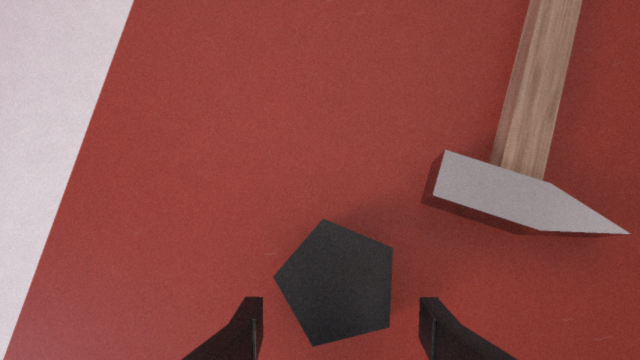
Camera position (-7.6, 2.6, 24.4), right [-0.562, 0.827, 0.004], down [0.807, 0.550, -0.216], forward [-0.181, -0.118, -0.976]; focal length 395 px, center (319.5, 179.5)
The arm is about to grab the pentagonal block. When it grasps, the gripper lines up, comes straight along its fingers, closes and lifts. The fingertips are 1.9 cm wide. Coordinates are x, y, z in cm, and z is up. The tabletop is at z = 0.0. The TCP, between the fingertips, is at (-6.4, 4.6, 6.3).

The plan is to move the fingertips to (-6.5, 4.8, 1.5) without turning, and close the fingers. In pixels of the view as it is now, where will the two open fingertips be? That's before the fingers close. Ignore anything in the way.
(278, 307) and (401, 307)

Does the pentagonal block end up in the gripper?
Yes
